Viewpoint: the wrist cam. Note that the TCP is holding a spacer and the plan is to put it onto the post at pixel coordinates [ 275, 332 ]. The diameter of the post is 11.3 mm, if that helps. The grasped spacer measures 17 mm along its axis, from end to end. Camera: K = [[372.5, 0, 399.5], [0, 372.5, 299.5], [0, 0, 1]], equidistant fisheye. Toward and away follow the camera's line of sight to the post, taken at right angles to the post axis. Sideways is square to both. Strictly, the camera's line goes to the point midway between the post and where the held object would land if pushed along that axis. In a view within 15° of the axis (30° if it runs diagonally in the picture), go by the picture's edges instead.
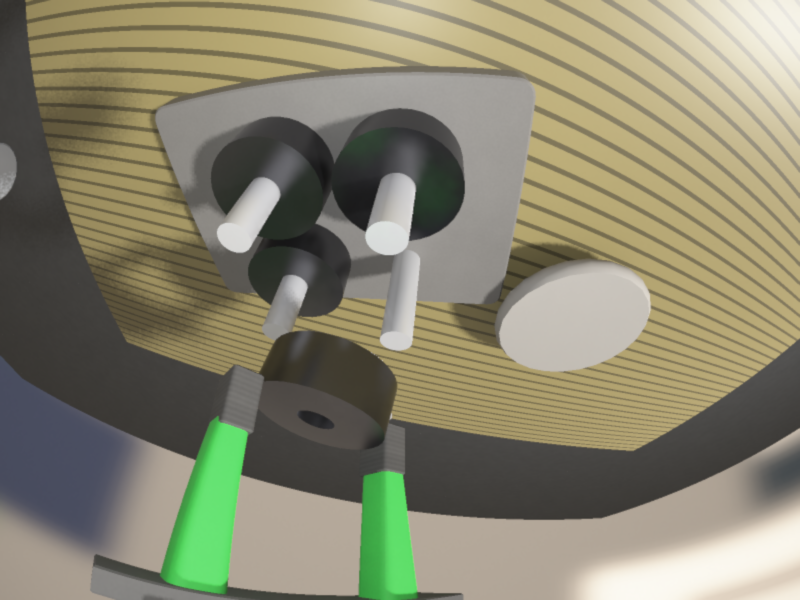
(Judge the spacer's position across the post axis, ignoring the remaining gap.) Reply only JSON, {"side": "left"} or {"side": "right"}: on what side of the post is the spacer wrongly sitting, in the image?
{"side": "right"}
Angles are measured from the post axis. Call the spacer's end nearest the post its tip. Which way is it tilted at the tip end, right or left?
right
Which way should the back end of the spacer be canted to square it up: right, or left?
It should be canted right.
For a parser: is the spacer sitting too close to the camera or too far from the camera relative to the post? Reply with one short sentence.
It is too close to the camera.
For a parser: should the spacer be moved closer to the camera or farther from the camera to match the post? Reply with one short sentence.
It should be moved farther from the camera.
